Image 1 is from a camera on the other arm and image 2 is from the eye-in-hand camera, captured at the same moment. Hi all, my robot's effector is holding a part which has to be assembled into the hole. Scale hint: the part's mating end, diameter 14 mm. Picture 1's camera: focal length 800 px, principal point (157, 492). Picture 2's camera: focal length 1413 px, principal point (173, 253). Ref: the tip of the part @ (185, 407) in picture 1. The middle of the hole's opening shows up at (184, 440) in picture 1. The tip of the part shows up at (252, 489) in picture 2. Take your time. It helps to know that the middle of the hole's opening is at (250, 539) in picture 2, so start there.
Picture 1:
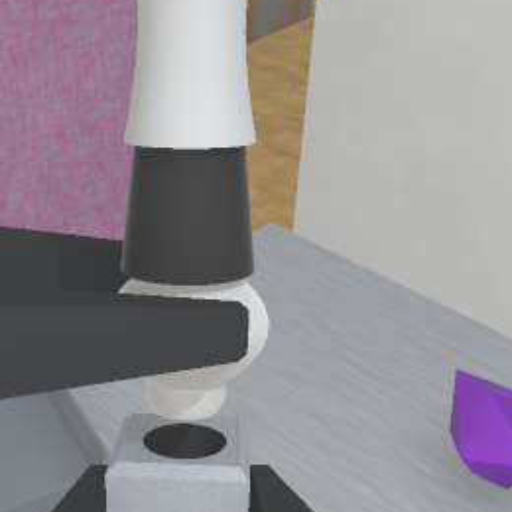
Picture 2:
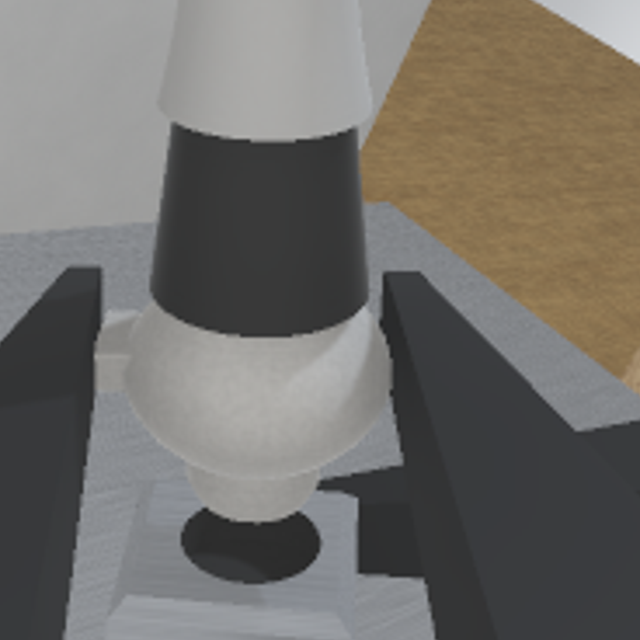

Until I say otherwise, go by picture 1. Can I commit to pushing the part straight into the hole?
Yes. It's lined up and straight, so slide it straight in.
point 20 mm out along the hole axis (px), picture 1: (186, 332)
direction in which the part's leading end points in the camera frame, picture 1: [0.00, 0.88, 0.48]
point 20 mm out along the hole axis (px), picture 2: (255, 378)
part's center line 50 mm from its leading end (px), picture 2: (266, 29)
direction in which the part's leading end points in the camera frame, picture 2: [0.00, 0.90, 0.43]
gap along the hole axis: 6.5 mm
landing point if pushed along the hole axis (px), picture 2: (250, 539)
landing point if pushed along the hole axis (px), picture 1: (184, 440)
